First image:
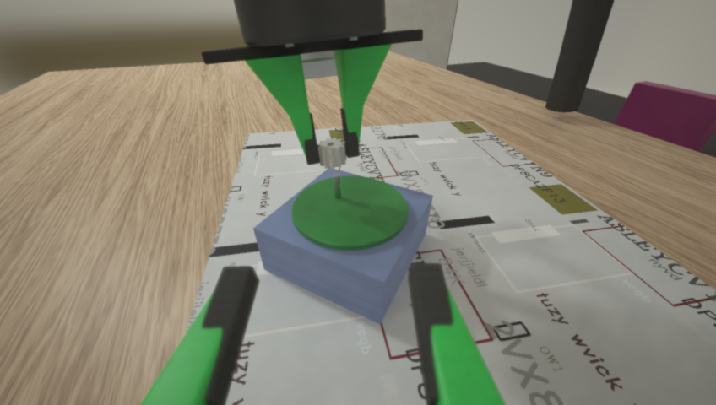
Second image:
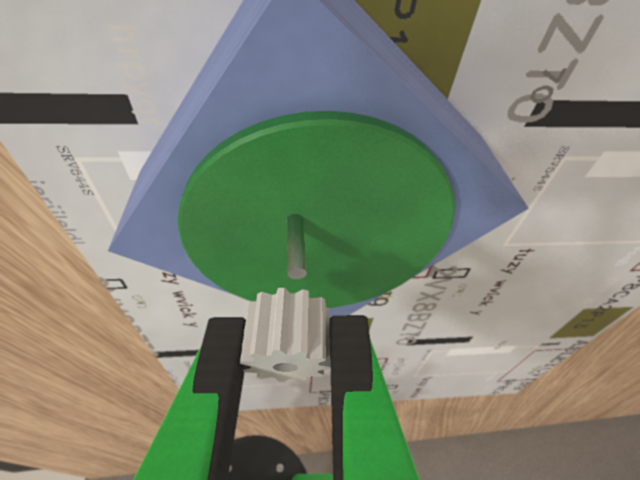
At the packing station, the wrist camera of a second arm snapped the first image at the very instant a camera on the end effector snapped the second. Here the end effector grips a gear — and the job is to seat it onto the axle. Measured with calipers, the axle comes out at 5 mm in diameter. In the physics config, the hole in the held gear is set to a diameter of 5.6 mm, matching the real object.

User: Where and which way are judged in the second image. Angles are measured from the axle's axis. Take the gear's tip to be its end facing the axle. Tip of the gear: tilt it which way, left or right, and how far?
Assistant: 4.1° to the left

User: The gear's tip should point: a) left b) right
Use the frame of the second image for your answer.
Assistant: a

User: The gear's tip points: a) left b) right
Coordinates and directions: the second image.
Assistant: b

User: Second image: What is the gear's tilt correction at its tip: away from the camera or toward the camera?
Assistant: The tip needs 1.9° away from the camera.

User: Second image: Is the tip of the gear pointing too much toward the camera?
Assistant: Yes

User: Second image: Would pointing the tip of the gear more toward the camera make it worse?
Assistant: Yes

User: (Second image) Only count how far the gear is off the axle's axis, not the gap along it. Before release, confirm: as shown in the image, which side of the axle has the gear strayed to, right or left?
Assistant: Left

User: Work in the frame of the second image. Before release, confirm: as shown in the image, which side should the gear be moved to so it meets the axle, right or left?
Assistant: Right

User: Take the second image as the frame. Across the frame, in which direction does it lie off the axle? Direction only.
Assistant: left
